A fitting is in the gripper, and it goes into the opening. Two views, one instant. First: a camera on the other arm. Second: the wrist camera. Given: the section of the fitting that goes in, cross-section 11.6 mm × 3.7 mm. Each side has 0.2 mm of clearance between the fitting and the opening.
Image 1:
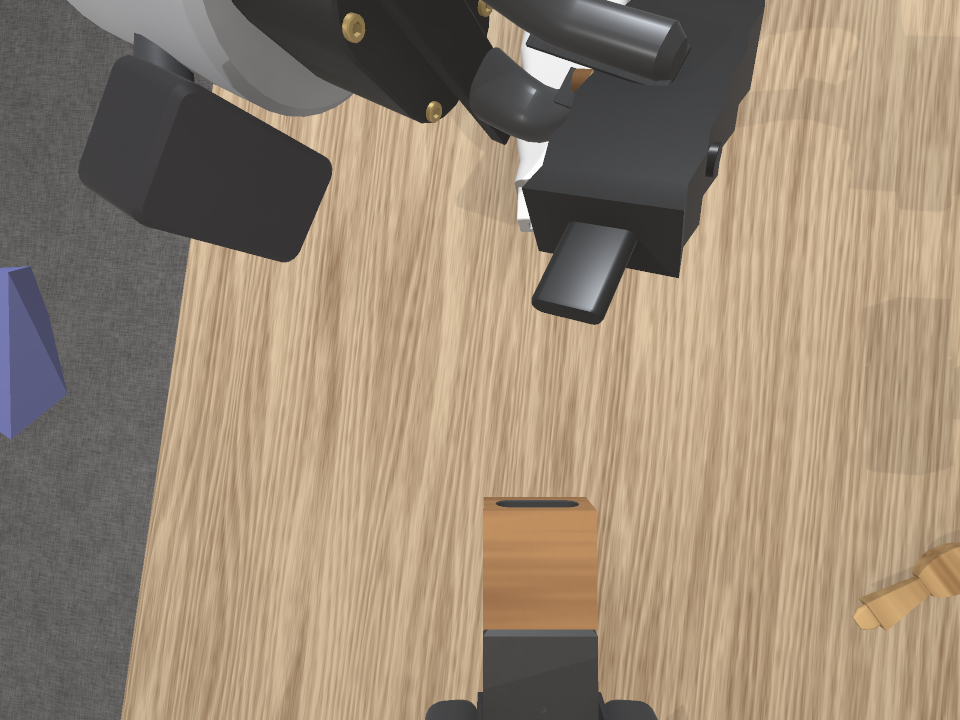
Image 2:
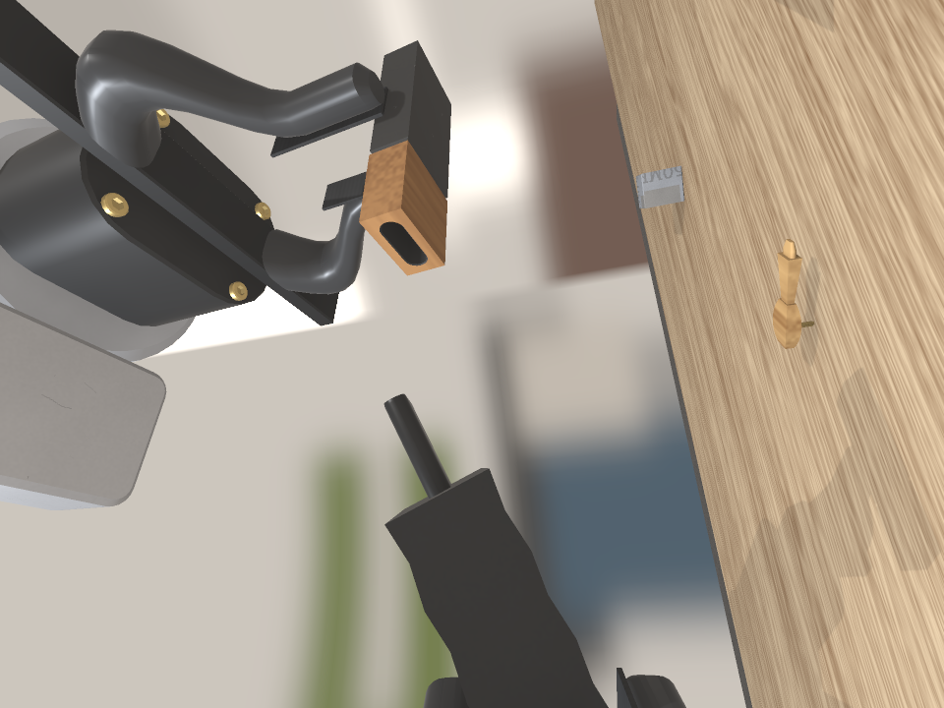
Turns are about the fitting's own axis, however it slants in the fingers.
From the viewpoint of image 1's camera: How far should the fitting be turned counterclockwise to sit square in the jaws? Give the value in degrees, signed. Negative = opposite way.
-4.2
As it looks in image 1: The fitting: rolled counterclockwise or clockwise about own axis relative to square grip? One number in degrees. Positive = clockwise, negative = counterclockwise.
-4.2
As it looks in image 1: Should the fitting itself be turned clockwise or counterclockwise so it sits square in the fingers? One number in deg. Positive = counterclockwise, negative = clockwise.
-4.2
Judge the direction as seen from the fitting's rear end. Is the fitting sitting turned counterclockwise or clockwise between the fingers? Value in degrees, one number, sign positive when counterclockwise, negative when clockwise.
-4.2
